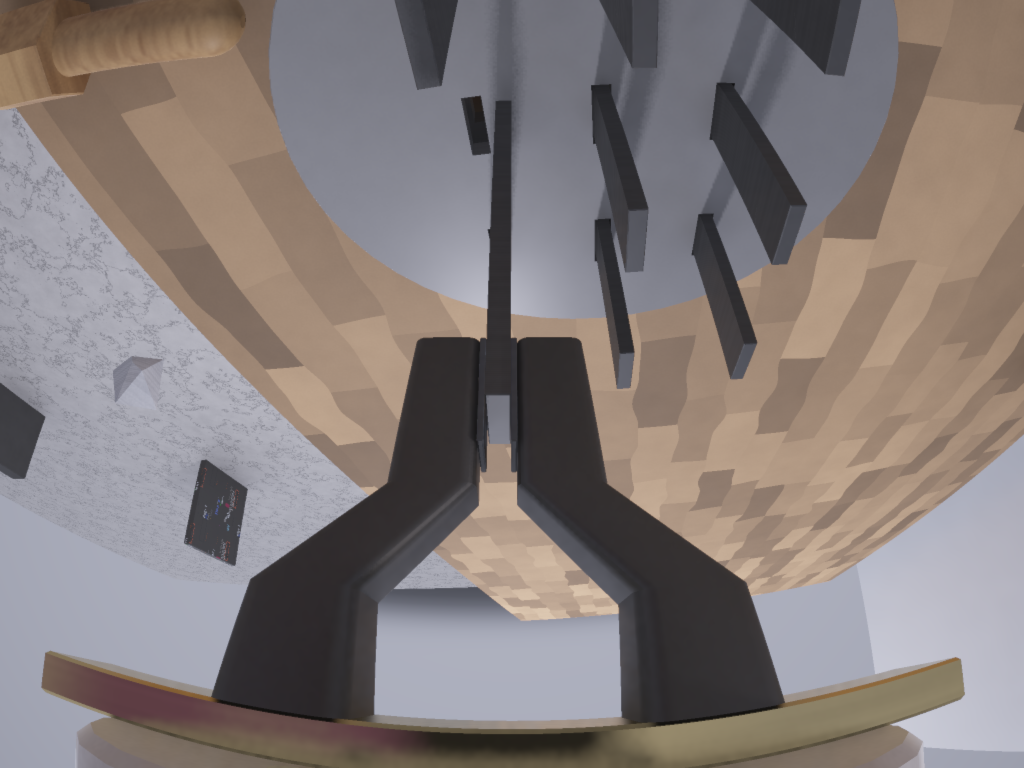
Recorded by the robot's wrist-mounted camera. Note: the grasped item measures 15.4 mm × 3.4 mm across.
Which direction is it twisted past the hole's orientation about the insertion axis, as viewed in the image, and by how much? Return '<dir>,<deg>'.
clockwise,7
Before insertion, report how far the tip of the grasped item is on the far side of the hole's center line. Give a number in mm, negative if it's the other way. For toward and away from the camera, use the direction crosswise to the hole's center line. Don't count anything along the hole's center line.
-1.4
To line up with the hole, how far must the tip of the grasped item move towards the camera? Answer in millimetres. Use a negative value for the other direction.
-1.4
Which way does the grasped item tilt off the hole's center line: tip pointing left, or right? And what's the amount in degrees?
1° right
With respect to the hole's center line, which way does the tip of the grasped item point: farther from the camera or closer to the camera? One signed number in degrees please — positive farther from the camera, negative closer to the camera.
-1
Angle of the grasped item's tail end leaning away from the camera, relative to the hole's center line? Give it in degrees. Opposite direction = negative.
1
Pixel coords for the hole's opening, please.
(476, 126)
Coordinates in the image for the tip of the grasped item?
(503, 128)
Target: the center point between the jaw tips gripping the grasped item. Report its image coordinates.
(499, 358)
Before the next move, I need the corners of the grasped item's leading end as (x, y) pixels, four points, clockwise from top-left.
(495, 100), (511, 100), (511, 155), (496, 155)
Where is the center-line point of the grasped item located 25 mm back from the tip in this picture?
(502, 195)
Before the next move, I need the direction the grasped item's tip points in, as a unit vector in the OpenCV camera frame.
[0.00, -0.86, 0.52]
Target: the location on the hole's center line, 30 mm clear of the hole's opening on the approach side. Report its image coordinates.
(472, 204)
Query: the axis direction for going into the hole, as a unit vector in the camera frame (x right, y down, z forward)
[-0.02, -0.84, 0.54]
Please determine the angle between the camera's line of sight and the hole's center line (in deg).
31
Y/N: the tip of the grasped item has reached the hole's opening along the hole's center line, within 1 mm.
No
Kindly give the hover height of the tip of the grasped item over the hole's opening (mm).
3.0
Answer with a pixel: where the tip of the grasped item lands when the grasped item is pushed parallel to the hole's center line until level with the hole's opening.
(503, 122)
